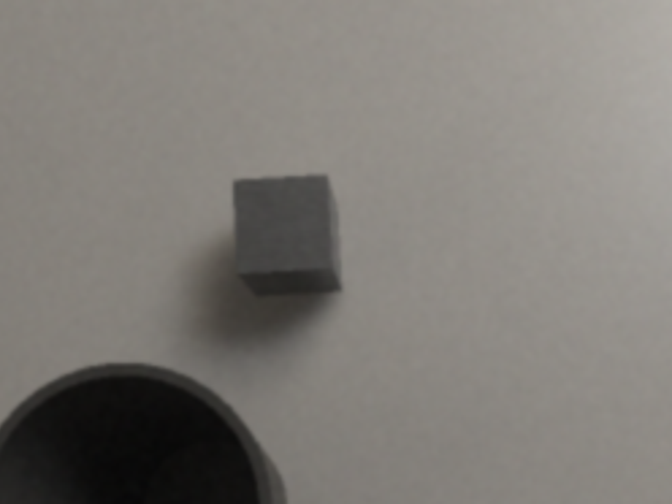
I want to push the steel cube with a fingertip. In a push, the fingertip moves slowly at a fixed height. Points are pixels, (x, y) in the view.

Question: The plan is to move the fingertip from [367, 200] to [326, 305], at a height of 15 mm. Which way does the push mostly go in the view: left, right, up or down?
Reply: down

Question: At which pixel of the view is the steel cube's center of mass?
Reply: [290, 238]

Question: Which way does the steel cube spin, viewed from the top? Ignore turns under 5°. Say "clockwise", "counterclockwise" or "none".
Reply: clockwise
